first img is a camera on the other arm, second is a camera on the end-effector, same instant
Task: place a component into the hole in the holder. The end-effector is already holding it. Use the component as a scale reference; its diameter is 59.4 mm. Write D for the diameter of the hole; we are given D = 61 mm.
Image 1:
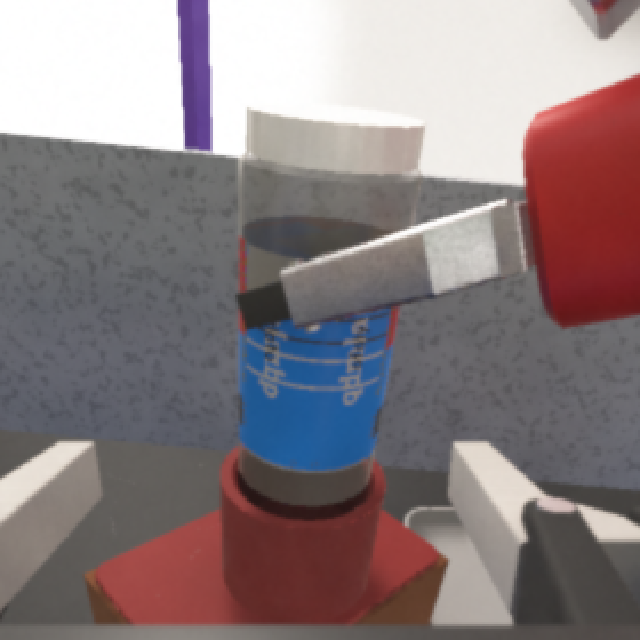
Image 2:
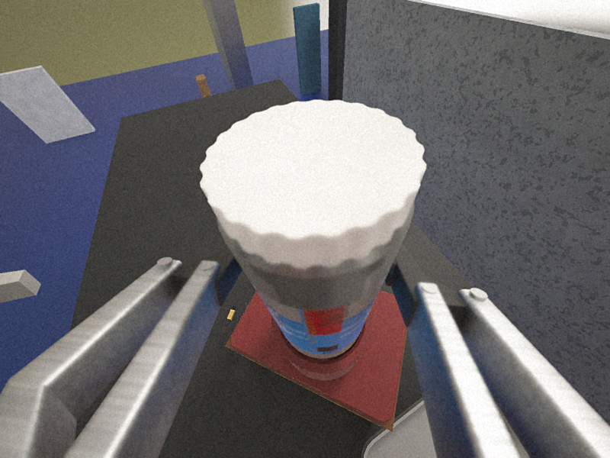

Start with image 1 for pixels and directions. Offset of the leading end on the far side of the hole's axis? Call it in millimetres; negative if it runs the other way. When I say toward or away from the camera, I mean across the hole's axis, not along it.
-0.2
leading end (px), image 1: [304, 467]
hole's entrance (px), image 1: [303, 473]
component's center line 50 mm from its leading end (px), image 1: [313, 365]
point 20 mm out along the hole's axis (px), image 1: [306, 436]
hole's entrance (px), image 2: [321, 313]
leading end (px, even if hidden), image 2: [320, 312]
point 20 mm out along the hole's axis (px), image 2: [320, 304]
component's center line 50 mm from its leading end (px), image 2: [318, 284]
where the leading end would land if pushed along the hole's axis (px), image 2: [321, 314]
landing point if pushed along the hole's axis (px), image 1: [304, 473]
